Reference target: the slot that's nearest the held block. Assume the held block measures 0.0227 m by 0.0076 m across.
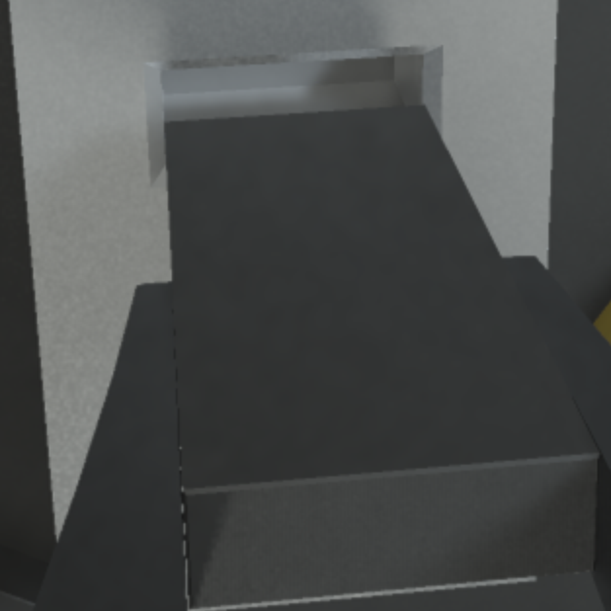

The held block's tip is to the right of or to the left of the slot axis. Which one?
Left
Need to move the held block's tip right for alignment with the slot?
Yes
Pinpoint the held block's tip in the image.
(296, 152)
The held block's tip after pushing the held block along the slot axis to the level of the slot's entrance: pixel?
(285, 104)
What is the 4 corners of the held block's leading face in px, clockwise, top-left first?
(163, 120), (424, 103), (424, 183), (168, 201)
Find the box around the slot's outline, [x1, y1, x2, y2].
[161, 60, 426, 172]
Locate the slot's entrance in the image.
(295, 116)
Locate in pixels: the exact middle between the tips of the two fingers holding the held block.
(336, 295)
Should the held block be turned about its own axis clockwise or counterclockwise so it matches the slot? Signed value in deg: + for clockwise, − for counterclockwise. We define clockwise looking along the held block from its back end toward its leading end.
0
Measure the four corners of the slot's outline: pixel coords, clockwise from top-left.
(161, 77), (426, 60), (425, 154), (166, 172)
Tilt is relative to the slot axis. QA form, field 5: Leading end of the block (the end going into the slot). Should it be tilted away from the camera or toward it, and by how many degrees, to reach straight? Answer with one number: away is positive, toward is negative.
-2°
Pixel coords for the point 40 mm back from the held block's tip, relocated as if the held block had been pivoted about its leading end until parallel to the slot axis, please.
(368, 458)
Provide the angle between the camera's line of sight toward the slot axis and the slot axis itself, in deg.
26°
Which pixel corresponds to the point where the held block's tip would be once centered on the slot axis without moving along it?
(308, 165)
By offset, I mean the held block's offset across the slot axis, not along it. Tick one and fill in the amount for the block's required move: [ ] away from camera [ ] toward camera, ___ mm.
Away from camera, 1.5 mm
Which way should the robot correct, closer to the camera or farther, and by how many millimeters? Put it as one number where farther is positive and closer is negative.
+1.5 mm
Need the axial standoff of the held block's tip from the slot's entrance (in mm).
9.8 mm
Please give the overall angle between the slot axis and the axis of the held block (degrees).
2°
